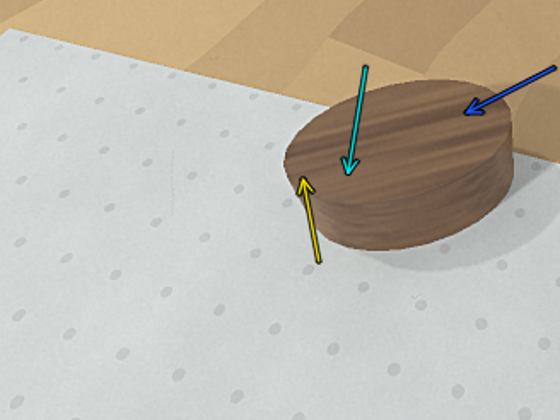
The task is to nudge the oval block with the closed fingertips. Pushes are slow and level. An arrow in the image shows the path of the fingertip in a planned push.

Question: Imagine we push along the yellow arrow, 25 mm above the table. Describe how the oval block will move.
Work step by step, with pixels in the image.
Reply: The push goes from (318, 261) to (303, 179).
In the image, it goes mostly up.
The center of mass is at (408, 163). Projected to the push's height, it's at (403, 147).
The push's line passes left of the center of mass.
Pushing up, left of the center of mass, turns it clockwise.
Answer: It slides, and turns clockwise by about 25° (seen from above).
